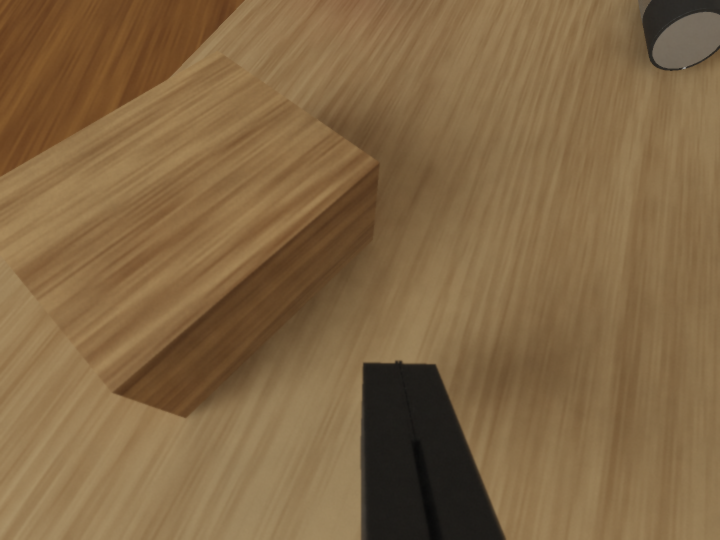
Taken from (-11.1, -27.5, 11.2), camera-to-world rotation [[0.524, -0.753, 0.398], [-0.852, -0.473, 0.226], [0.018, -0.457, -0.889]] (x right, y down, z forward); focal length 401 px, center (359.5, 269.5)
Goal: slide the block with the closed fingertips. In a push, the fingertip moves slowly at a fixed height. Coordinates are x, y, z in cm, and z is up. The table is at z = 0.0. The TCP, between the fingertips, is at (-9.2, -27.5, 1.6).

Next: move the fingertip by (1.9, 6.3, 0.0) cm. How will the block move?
It slides, and turns counterclockwise by about 15° (seen from above).

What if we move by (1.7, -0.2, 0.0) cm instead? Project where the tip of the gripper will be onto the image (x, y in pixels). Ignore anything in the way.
(438, 344)
